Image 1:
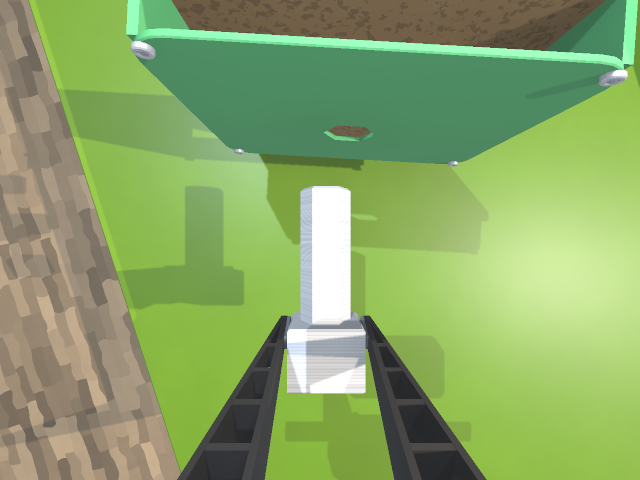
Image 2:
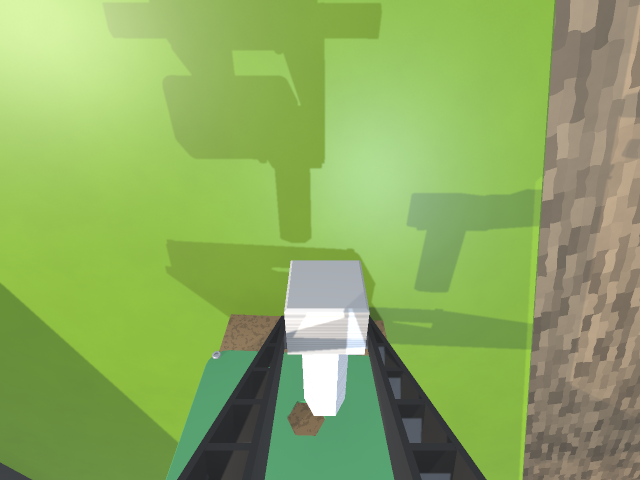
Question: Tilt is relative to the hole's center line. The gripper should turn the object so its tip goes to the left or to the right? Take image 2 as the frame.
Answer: So the tip goes to the left.
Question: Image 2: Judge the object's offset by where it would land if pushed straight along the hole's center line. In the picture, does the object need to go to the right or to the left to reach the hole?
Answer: It needs to go to the left.
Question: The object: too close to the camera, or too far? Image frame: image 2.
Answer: Too close
